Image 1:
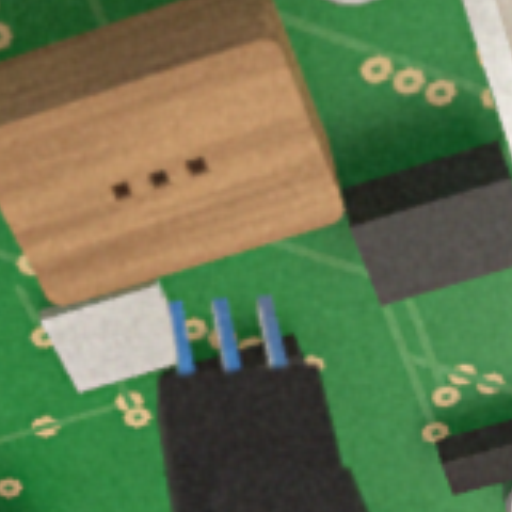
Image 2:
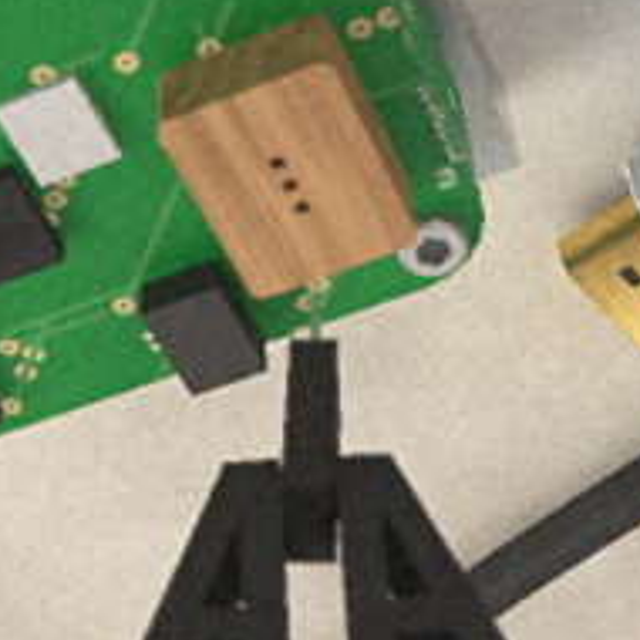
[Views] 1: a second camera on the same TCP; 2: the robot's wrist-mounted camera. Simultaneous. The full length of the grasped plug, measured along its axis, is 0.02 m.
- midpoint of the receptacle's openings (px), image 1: (158, 179)
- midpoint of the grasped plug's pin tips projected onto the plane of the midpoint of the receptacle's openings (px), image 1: (200, 160)
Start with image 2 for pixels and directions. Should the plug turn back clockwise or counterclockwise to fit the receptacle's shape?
counterclockwise
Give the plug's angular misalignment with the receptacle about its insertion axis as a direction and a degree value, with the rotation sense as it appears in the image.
clockwise 20 deg
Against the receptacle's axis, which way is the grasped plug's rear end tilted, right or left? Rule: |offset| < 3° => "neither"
left
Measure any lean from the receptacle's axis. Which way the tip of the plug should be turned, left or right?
It should be turned to the left.
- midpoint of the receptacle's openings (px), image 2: (290, 186)
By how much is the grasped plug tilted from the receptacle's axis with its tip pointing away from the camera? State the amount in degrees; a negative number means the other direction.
-3
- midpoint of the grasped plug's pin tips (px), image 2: (319, 318)
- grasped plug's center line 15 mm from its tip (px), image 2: (311, 467)
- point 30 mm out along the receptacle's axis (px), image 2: (310, 449)
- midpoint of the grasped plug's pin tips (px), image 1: (219, 303)
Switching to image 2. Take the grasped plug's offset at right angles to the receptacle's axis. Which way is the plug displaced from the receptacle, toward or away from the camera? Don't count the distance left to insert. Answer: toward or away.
away
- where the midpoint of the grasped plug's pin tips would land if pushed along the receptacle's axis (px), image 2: (309, 209)
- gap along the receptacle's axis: 13.4 mm
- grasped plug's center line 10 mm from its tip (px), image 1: (246, 443)
